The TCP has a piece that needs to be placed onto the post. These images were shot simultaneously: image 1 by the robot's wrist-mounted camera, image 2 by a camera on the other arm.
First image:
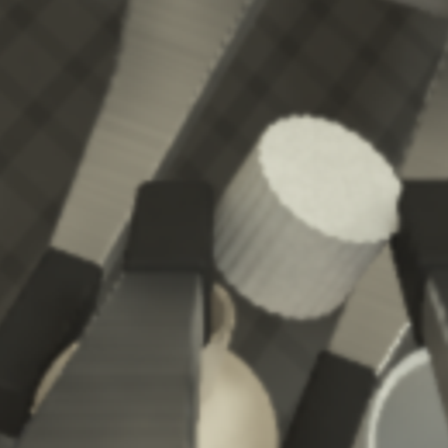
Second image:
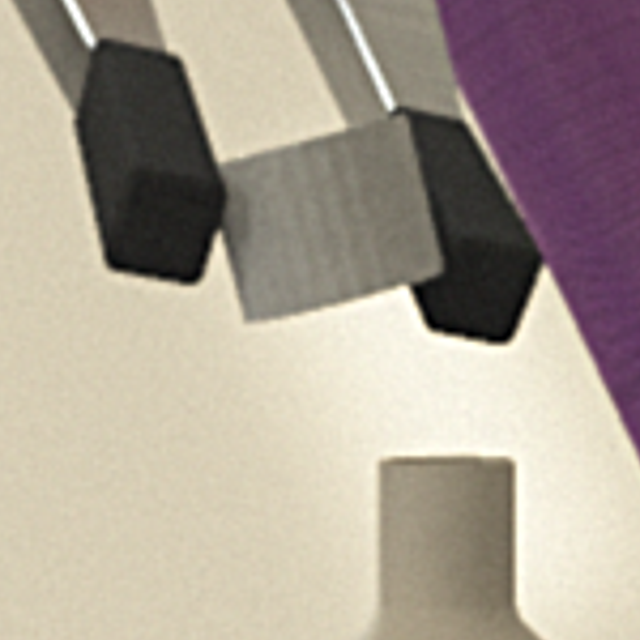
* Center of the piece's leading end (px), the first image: x=277, y=255
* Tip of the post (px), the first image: x=184, y=308
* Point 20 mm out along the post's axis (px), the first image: x=219, y=167
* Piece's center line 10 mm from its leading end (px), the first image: x=326, y=186
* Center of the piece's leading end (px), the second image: x=343, y=295
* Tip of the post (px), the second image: x=446, y=459
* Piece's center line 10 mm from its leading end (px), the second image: x=308, y=157
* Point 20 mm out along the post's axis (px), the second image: x=446, y=177
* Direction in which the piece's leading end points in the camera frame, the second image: [0.25, 0.94, 0.24]
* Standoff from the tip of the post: 11.8 mm
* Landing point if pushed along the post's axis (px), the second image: x=345, y=460
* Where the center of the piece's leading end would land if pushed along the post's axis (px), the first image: x=254, y=334
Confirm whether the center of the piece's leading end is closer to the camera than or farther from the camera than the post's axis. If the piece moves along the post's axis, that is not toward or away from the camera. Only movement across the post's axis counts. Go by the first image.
Closer
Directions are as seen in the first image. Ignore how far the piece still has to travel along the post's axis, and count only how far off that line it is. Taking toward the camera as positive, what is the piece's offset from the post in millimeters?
0.9 mm
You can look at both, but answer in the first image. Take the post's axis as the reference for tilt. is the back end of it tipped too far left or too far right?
right
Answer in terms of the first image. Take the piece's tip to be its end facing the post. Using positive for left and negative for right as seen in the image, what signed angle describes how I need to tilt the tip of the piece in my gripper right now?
-15°
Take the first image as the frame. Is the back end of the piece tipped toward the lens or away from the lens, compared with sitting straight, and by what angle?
Away from the lens, 3°
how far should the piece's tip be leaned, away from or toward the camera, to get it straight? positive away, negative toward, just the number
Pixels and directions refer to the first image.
+3°
